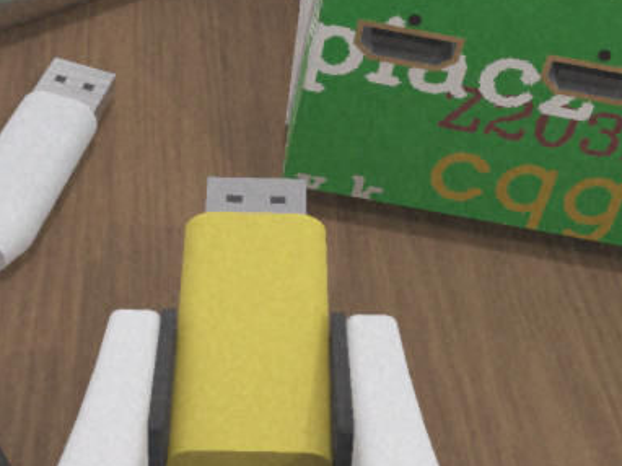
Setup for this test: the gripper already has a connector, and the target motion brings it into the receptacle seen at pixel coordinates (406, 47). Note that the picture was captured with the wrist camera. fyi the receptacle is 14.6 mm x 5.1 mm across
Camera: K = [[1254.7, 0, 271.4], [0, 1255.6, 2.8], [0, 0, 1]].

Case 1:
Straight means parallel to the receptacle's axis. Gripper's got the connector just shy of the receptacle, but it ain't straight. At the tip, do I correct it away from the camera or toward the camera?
Away
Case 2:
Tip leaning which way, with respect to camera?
Toward the camera.
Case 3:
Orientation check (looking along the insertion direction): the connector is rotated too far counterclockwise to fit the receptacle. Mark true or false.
True
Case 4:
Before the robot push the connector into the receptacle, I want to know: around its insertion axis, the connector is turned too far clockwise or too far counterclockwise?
Too far counterclockwise
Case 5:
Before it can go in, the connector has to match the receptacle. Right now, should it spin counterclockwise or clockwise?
clockwise
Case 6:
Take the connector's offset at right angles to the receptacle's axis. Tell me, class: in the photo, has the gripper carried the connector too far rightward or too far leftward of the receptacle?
It has carried it too far leftward.
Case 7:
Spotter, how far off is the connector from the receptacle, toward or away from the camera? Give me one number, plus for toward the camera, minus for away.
-9.9 mm
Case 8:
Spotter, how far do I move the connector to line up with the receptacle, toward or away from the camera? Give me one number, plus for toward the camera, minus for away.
+9.9 mm
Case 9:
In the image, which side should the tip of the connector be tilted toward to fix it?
Right
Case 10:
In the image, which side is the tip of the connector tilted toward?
Left
